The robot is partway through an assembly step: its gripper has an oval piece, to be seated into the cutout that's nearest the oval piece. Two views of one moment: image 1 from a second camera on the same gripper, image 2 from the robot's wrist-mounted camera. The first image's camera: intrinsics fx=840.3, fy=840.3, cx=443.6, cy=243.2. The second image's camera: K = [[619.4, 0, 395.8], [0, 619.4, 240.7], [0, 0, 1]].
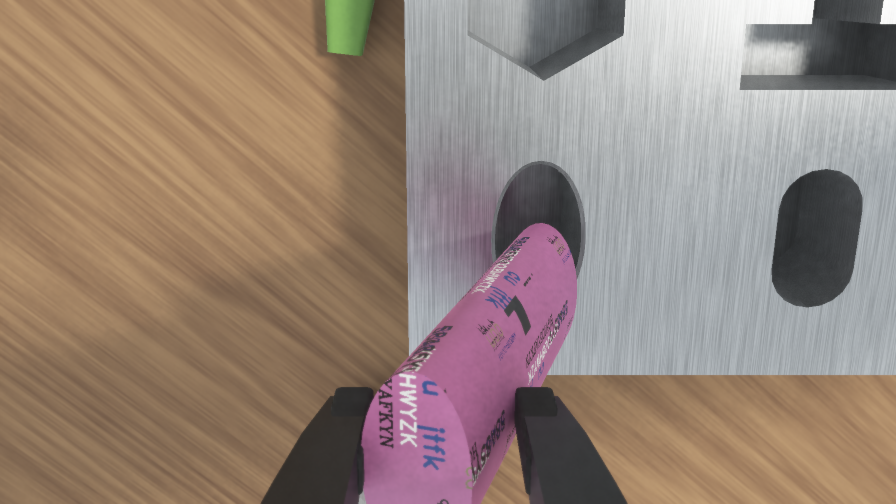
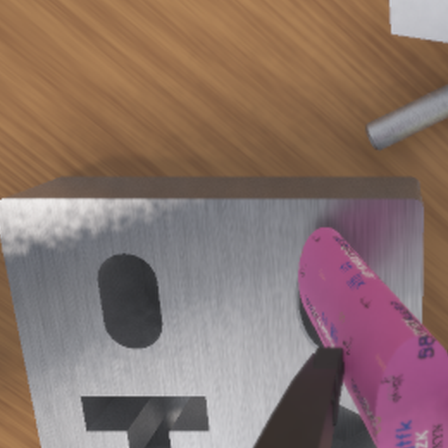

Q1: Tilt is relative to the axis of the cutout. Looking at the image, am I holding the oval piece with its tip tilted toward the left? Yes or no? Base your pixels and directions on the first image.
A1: No
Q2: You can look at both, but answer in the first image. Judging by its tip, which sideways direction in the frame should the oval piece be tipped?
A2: Left
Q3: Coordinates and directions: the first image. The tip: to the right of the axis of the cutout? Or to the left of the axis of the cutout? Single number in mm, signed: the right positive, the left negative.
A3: -3.8
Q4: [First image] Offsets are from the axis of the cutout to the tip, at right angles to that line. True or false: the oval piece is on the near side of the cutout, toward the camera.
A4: False
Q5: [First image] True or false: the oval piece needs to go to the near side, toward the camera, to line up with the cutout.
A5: True
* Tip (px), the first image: [539, 291]
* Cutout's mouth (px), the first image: [538, 239]
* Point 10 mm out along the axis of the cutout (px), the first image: [542, 252]
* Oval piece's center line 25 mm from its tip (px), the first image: [514, 328]
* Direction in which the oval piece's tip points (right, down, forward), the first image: [0.33, -0.28, 0.90]
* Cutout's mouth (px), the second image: [329, 302]
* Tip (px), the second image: [325, 277]
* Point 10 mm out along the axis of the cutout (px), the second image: [325, 314]
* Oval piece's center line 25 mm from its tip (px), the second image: [344, 304]
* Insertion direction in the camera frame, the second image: [0.00, -0.29, 0.96]
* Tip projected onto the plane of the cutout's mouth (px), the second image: [327, 271]
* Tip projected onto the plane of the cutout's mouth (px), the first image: [537, 283]
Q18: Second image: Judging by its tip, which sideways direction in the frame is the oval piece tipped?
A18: Left
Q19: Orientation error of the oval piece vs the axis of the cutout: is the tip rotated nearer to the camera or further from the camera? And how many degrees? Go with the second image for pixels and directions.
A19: 6 degrees further
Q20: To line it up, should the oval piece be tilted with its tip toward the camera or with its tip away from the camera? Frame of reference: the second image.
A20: Tilt it 6° with its tip toward the camera.
